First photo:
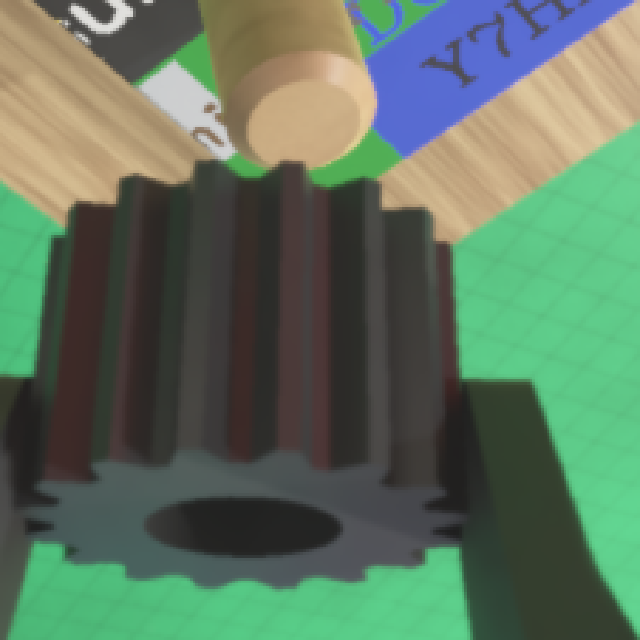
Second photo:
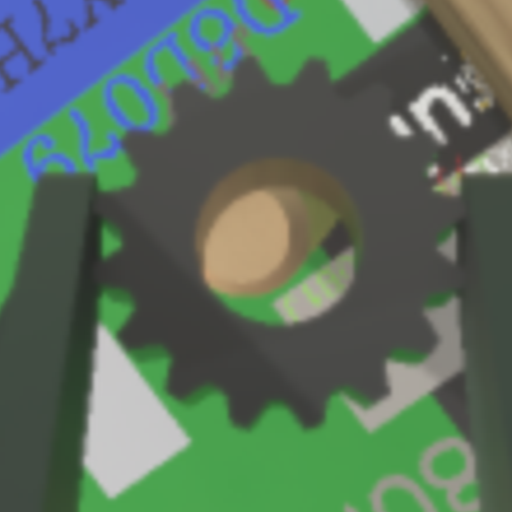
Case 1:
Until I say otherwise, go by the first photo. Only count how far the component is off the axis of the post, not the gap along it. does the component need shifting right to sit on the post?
yes

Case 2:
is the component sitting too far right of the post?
no

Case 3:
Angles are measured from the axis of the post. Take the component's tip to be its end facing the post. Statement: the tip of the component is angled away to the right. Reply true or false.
true

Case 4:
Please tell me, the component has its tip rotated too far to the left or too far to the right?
Too far to the right.

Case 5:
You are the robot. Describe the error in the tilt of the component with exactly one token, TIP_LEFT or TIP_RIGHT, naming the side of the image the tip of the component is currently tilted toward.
TIP_RIGHT

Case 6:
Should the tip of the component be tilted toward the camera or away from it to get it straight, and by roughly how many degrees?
Away from the camera, 16°

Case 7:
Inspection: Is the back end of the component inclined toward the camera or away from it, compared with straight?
The back end is inclined 16° away from the camera.

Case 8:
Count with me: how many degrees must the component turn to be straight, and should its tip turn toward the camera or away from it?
16 degrees, away from the camera.
